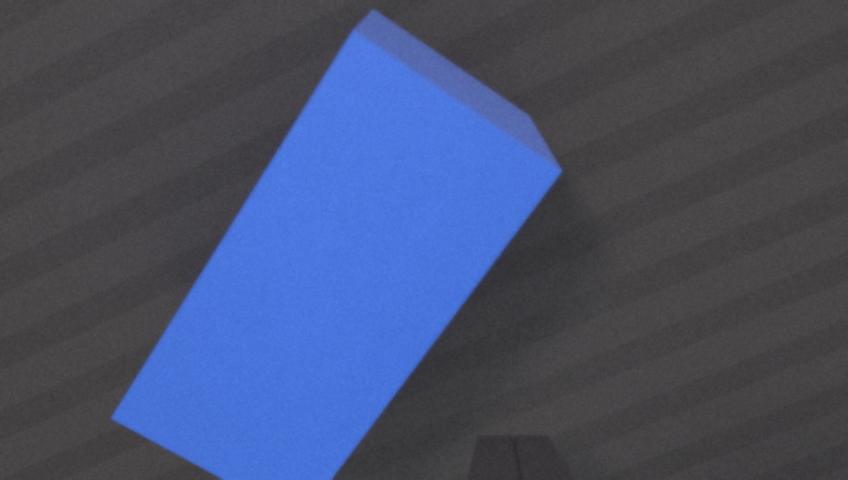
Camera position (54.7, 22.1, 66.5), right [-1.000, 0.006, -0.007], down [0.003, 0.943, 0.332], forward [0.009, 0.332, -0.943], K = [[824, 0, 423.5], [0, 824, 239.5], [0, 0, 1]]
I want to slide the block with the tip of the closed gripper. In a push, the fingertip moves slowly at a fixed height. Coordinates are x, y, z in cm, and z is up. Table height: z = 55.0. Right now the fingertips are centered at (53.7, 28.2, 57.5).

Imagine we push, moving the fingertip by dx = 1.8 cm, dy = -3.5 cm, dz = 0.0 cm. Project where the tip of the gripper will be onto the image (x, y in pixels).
(360, 189)

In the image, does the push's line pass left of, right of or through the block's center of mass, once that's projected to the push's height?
Right of it

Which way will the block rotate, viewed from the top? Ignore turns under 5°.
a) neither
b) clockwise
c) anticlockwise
c
